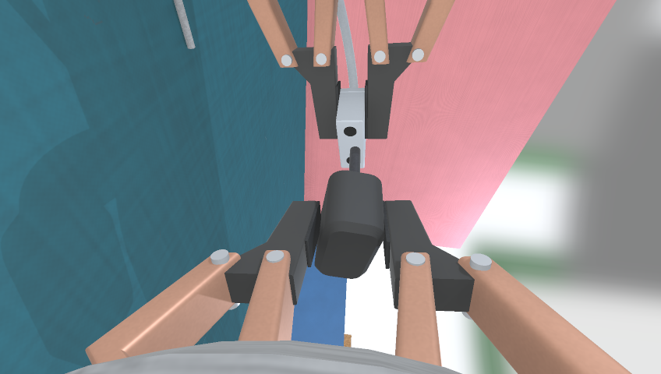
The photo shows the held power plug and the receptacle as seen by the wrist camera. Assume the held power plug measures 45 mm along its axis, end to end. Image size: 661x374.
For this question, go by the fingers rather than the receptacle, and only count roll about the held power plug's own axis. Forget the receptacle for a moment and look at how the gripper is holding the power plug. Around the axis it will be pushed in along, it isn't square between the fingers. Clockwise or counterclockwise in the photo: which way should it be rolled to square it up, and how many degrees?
counterclockwise, 15 degrees
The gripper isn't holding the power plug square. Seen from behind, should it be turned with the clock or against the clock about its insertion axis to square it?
It should be turned against the clock.
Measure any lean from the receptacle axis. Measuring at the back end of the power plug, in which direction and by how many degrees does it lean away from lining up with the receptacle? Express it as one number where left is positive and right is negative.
-2°
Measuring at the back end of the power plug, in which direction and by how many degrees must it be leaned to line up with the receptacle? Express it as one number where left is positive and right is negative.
+2°
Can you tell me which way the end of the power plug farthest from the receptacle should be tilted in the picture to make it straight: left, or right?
Left
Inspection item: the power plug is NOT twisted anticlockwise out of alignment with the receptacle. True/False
True
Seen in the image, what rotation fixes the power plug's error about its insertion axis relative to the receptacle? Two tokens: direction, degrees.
anticlockwise 15
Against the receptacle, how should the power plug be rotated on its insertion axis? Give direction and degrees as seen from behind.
Anticlockwise 15°
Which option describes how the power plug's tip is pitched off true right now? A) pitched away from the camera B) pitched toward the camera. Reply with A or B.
A
